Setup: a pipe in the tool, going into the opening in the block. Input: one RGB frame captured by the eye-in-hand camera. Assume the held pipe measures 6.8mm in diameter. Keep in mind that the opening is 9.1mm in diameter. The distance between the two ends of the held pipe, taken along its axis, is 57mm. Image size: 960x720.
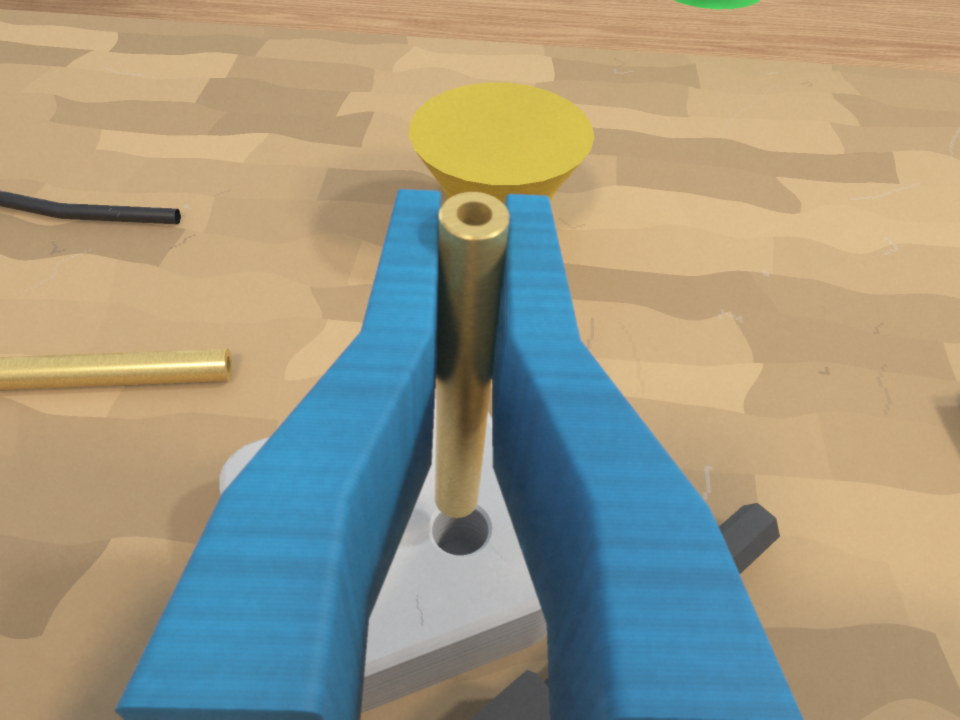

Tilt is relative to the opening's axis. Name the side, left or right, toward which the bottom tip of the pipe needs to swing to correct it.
right
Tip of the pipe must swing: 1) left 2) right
2
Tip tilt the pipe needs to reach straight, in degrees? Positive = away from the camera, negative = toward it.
-4°
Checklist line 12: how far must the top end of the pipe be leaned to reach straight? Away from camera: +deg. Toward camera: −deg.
4°
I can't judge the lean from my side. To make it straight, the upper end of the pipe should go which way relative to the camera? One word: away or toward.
away
